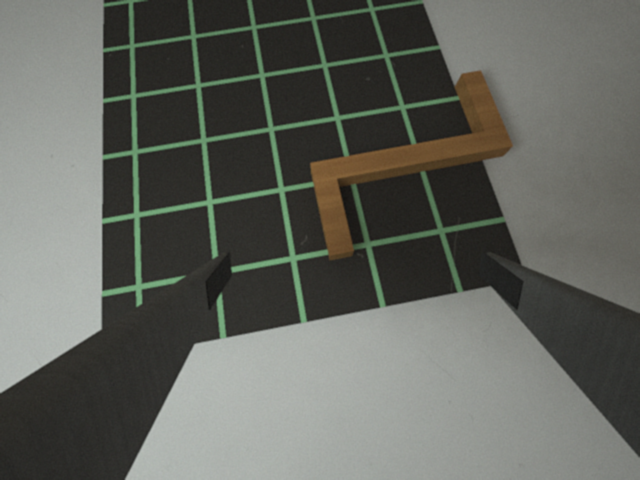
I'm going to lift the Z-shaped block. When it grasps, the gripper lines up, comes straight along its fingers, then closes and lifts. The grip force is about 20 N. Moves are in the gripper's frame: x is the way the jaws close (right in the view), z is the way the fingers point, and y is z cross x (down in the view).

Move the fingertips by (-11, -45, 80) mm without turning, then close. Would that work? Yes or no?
No

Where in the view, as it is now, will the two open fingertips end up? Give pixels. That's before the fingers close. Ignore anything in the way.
(241, 147) and (413, 147)

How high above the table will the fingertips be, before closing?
29 mm
